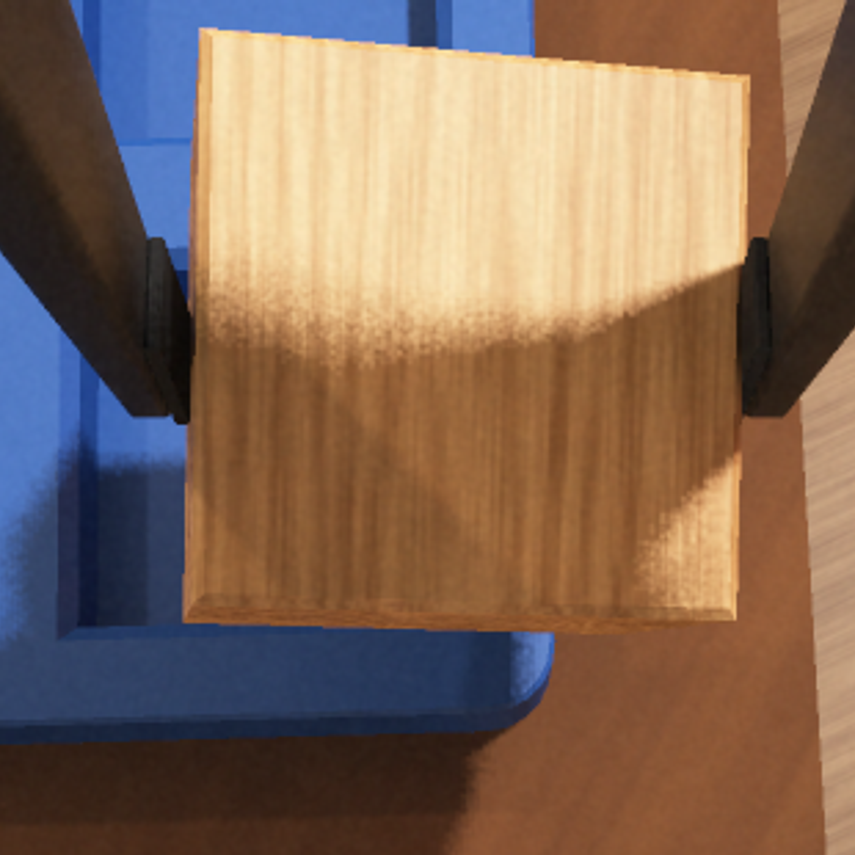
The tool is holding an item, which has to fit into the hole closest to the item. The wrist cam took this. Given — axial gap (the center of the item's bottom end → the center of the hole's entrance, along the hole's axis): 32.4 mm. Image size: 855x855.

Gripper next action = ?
Tilt the item's upper end 8° to the left and 13° further from the camera, pivoting on its lower end. Move the item 16 mm to the left and 13 mm further from the camera. Then slide it straight in.
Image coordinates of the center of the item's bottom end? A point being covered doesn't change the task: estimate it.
[407, 410]
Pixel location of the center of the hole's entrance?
[260, 436]
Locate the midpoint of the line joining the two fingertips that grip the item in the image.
[457, 373]
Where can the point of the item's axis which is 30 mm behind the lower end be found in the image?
[461, 351]
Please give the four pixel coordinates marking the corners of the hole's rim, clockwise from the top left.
[76, 266], [442, 254], [451, 613], [73, 624]
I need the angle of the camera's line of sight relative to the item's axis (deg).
12°
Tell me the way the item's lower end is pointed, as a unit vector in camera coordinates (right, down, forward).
[-0.18, -0.03, 0.98]
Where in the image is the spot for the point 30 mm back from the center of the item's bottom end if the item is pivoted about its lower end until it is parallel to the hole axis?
[390, 286]
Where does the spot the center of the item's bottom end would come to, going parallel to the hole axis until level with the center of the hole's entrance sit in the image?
[421, 503]
